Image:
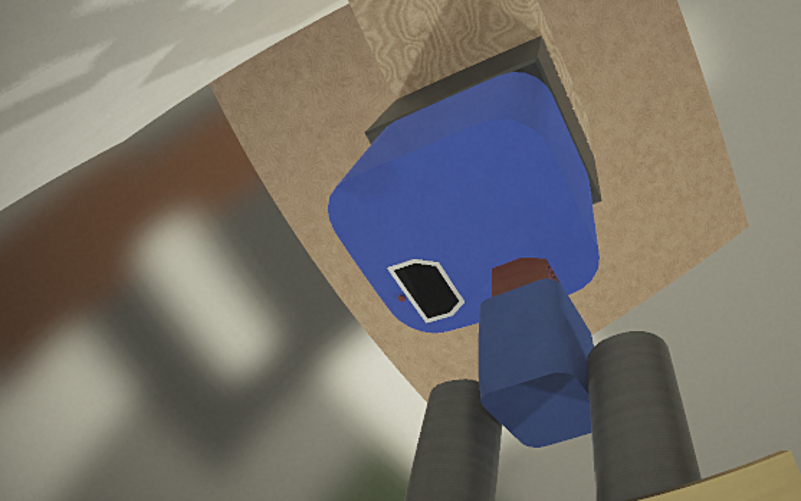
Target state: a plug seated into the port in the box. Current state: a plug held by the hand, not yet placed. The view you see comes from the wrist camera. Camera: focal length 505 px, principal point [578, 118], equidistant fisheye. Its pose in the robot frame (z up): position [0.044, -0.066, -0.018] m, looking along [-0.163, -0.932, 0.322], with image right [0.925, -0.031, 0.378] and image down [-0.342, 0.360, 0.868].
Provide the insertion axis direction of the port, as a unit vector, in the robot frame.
[-0.08, -1.00, 0.00]
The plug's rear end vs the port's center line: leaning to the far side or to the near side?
Far side
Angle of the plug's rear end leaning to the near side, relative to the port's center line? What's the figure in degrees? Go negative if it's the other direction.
-2.2
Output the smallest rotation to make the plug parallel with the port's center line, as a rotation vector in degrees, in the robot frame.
[-5, 0, 4]
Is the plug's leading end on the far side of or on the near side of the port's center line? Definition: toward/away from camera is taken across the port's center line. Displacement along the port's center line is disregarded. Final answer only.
Near side
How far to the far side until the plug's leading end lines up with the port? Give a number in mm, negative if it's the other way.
+18
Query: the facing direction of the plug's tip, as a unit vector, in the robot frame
[-0.14, -0.99, -0.09]
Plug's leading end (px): [533, 285]
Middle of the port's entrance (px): [429, 289]
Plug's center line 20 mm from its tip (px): [540, 357]
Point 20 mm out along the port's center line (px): [411, 345]
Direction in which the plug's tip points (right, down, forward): [-0.13, -0.39, 0.91]
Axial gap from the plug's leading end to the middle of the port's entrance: 13 mm
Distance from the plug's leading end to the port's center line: 29 mm
